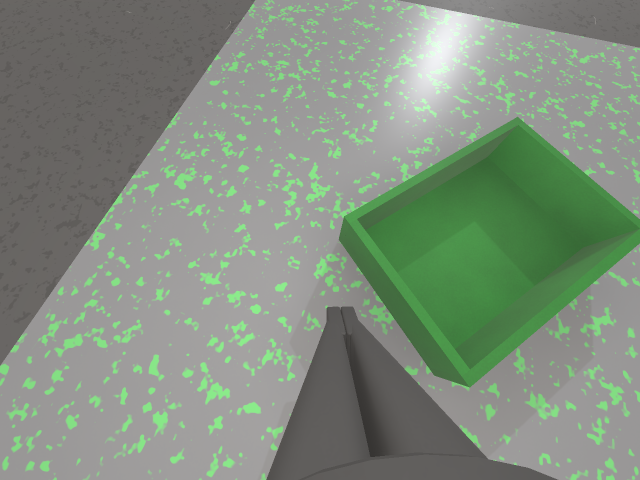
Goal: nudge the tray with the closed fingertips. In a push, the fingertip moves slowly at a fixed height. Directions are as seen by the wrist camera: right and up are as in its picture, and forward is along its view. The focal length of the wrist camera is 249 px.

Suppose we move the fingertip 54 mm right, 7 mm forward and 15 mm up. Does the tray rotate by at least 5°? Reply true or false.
true
